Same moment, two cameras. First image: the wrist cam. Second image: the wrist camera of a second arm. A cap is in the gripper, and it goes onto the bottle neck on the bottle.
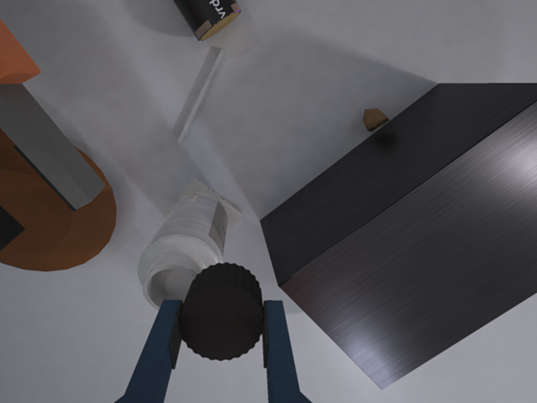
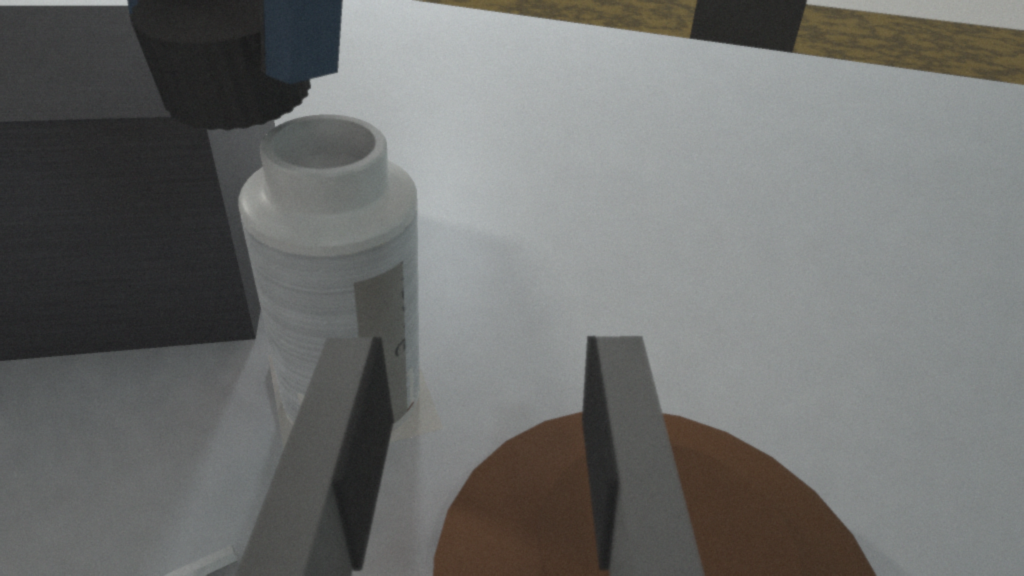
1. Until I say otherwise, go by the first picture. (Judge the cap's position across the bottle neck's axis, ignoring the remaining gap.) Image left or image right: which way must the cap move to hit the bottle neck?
Image left

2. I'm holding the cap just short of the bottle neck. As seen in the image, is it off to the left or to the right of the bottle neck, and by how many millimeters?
To the right, 27.1 mm

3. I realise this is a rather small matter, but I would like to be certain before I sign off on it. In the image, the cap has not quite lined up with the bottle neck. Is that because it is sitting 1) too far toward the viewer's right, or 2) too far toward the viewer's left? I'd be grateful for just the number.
1

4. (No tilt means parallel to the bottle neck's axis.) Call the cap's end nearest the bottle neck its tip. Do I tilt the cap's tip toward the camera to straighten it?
Yes.

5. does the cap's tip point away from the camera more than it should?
yes

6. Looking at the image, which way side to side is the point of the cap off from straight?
Right

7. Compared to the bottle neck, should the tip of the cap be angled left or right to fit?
Left.
